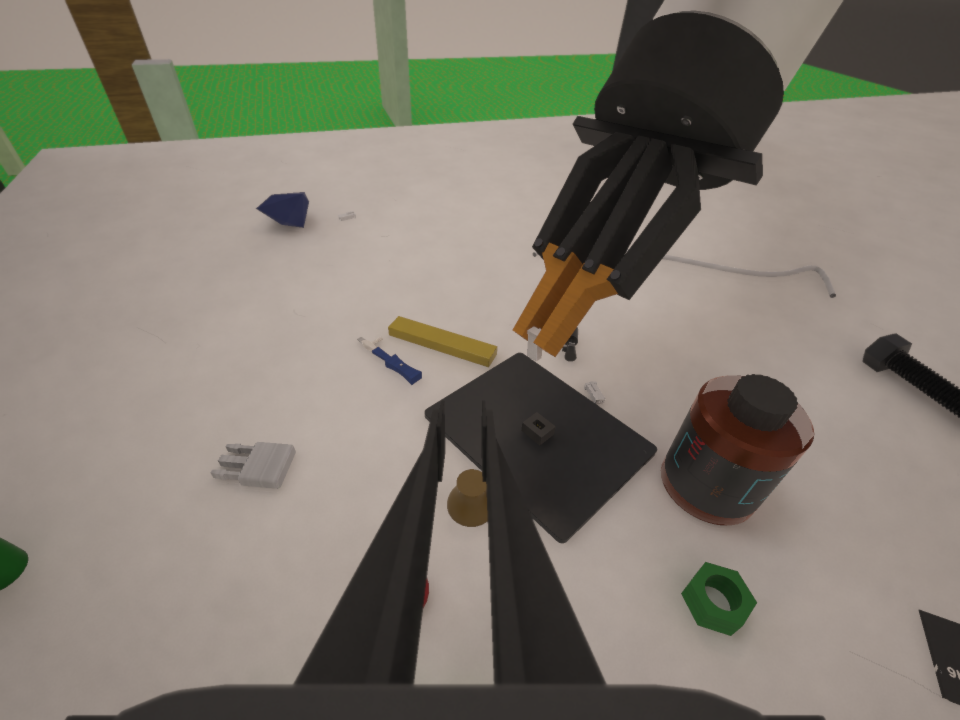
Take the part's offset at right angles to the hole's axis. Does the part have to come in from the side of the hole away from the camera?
No
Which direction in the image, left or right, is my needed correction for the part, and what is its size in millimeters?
Right, 9.5 mm
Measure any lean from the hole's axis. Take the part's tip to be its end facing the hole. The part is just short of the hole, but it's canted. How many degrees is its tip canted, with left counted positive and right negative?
-3°
